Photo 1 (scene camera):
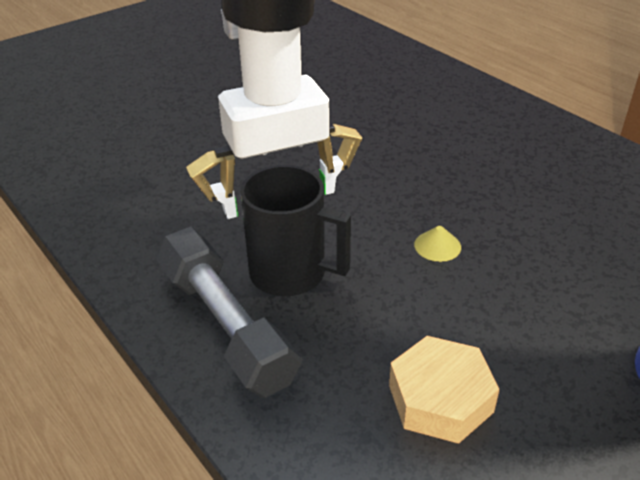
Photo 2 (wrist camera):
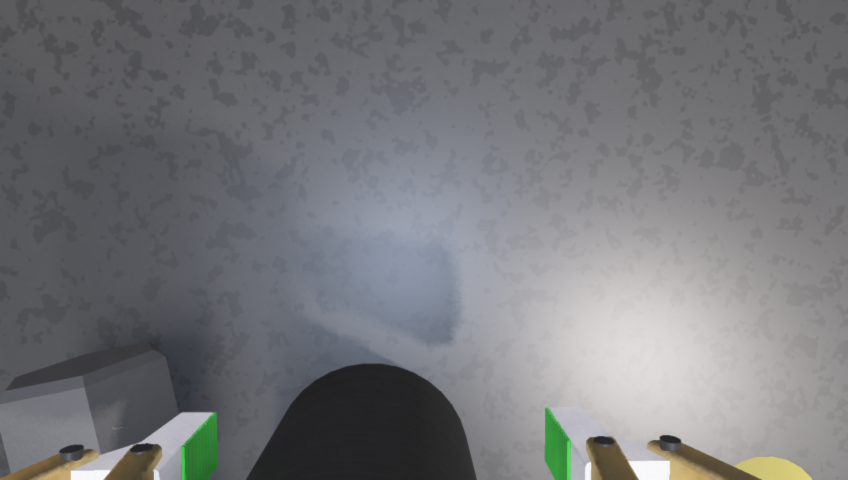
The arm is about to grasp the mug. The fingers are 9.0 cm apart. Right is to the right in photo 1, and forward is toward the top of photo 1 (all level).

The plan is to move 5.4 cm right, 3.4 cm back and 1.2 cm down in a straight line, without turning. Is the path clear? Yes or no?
No
